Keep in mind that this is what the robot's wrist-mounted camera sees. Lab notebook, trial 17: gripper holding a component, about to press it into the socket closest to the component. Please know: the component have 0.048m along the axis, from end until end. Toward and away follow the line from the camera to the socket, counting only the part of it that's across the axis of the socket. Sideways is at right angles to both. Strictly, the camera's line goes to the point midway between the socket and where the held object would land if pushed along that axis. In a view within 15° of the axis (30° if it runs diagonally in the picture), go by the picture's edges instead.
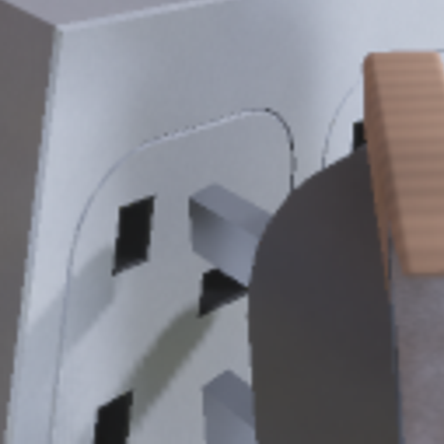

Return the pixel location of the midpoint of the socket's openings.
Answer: (183, 304)
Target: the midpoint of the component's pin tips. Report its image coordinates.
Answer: (267, 269)
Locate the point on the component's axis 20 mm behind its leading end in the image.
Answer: (384, 342)
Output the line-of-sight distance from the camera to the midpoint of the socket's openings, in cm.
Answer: 15.8 cm
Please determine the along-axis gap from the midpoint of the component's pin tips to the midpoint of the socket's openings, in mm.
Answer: 7.2 mm
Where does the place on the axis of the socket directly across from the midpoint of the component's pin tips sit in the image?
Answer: (222, 332)
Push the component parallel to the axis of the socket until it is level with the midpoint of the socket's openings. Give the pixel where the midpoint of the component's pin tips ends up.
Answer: (228, 245)
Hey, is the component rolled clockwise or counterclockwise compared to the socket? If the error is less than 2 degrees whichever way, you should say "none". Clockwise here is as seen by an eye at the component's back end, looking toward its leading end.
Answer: counterclockwise
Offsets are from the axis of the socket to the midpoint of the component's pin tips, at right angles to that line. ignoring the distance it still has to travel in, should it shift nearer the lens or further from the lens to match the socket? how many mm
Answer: nearer the lens, 2.8 mm
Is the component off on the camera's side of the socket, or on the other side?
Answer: the other side
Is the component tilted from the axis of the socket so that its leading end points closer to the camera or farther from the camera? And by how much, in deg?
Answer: farther, 6.1 degrees
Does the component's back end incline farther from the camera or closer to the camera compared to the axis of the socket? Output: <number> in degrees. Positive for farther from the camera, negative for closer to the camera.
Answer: -6.1
